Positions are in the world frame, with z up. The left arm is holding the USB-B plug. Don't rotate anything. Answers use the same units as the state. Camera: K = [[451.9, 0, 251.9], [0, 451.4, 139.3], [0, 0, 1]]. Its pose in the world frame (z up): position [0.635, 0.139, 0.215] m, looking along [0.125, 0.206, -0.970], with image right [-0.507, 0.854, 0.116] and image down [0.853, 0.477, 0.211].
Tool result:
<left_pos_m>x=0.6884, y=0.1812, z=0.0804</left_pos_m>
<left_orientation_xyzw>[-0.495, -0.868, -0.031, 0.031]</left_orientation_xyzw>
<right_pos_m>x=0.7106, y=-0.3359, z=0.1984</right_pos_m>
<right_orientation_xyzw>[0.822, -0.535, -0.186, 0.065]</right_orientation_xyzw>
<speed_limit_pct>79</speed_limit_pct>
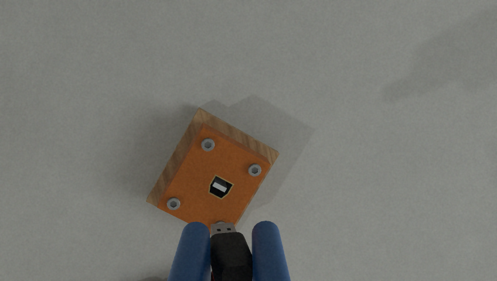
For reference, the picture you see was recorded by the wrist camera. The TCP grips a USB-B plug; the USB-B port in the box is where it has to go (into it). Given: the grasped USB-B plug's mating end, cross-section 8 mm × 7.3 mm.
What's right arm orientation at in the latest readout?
[0.822, -0.535, -0.186, 0.065]
